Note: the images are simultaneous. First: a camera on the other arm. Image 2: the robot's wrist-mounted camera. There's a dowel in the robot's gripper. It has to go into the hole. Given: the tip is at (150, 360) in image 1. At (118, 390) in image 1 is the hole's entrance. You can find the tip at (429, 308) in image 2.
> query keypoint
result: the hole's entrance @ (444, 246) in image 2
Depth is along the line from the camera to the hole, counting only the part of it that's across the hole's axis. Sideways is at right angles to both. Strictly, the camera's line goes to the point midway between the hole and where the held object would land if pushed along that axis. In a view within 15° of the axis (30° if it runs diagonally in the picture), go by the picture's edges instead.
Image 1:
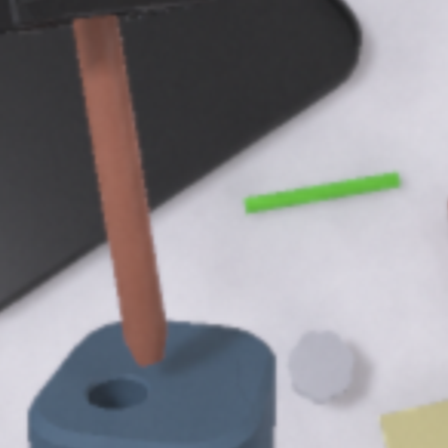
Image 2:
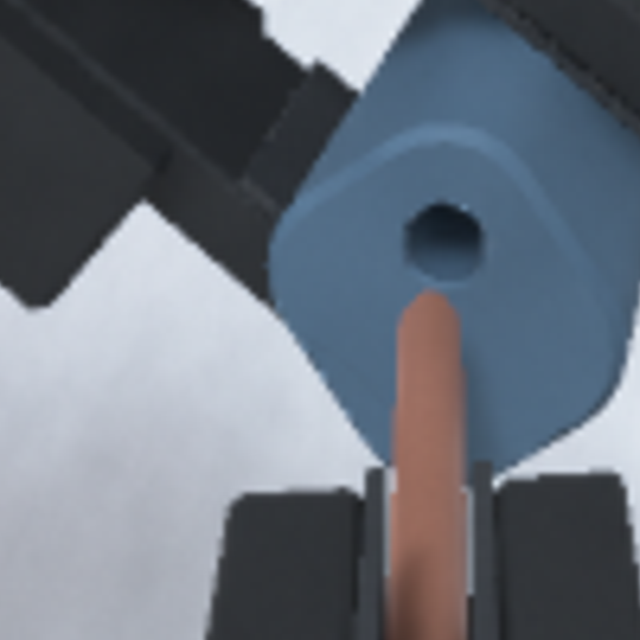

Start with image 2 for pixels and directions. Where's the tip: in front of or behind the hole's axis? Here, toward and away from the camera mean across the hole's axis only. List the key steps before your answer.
Image 2: tip at (429, 308), hole at (444, 246)
Image 1: tip at (150, 360), hole at (118, 390)
Let g be the gap along the axis, d the offset away from image 2's camera, and s the offset to the right in image 2
s ≈ 0.8 mm
In image 2 it looks 4.1 mm out along the axis: 0.51 g + 0.86 d = 4.1
In image 1 it looks 2.6 mm out along the axis: 0.87 g + 0.11 d + 0.47 s = 2.6
Solving: g = 2.1 mm, d = 3.5 mm
Answer: Behind
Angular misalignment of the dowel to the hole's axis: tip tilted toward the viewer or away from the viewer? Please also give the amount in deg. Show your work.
Tip at (429, 308)
30 mm back along its center line: (428, 592)
If it were straight, that would be at (303, 604)
The difference has a component of 55.4 px toward the viewer
At about 16.52 px/mm, that's 55.4 / 16.52 = 3.4 mm
Its tail end leans asin(3.4 / 30) = 7° that way, so its tip points away from the viewer
Answer: Away, 7°
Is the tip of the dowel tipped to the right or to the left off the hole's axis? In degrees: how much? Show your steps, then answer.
Tip at (429, 308)
30 mm back along its center line: (428, 592)
If it were straight, that would be at (303, 604)
The difference has a component of 110.7 px to the right
At about 17.89 px/mm, that's 110.7 / 17.89 = 6.2 mm
Its tail end leans asin(6.2 / 30) = 12° that way, so its tip points to the left
Answer: Left, 12°
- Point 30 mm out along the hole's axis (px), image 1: (117, 91)
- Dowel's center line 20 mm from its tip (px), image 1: (118, 163)
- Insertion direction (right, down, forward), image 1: [-0.01, 0.99, 0.11]
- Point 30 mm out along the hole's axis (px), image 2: (324, 519)
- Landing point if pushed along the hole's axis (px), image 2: (436, 292)
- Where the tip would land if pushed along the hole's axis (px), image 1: (150, 380)
